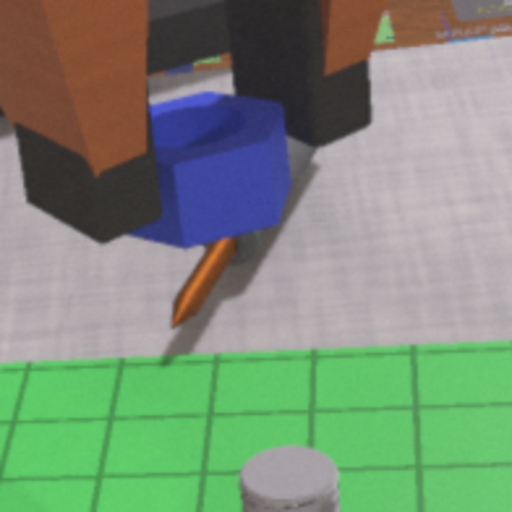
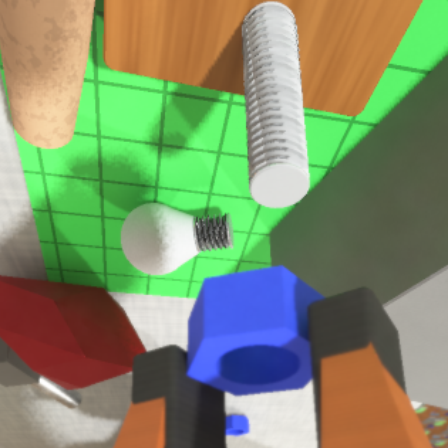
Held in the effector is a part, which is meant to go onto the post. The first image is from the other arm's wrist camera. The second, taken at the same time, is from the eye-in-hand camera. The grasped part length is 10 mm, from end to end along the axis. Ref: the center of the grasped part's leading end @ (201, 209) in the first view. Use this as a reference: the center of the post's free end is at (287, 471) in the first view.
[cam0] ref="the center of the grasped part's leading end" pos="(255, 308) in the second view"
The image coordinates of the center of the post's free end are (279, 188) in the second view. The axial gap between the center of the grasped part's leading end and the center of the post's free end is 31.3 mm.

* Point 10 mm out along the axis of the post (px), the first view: (281, 401)
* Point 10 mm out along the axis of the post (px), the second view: (282, 232)
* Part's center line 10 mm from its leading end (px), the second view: (257, 365)
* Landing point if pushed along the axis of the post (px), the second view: (249, 149)
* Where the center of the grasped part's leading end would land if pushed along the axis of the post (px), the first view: (225, 434)
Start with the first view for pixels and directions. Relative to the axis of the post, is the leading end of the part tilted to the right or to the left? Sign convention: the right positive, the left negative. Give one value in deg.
+1.1
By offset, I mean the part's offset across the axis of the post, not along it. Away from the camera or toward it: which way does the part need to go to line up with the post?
toward
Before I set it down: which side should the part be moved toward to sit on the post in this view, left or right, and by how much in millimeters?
Right, 7.0 millimeters
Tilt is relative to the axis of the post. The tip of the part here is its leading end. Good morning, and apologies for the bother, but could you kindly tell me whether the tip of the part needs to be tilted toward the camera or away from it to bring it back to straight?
Away
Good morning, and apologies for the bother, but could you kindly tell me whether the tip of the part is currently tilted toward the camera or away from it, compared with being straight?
Toward
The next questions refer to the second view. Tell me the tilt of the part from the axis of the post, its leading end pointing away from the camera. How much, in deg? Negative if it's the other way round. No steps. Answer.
+4.3
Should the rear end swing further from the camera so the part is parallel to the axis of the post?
Yes
